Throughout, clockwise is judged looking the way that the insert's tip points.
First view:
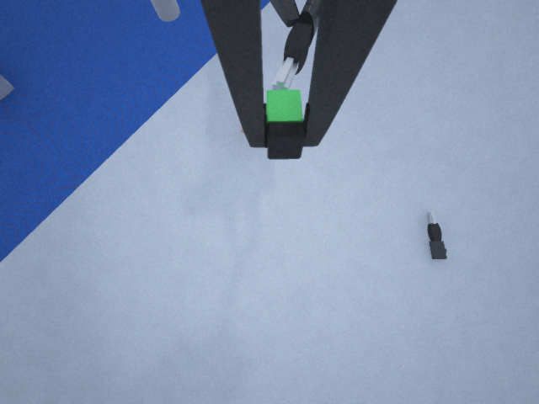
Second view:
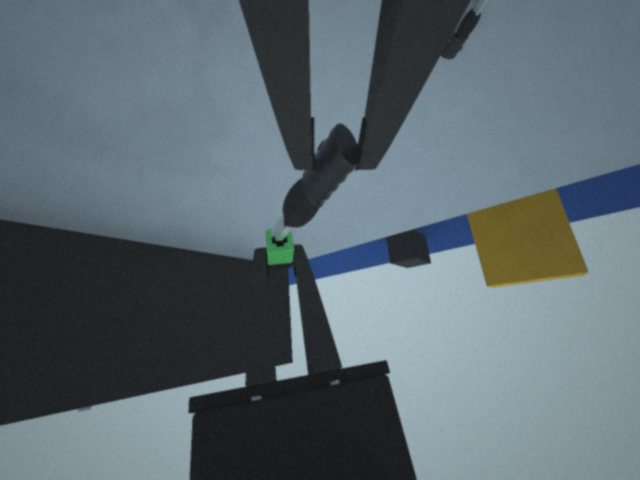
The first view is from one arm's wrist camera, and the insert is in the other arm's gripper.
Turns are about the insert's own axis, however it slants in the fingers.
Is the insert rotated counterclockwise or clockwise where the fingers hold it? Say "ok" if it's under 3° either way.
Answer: counterclockwise

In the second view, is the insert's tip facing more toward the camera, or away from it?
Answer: away
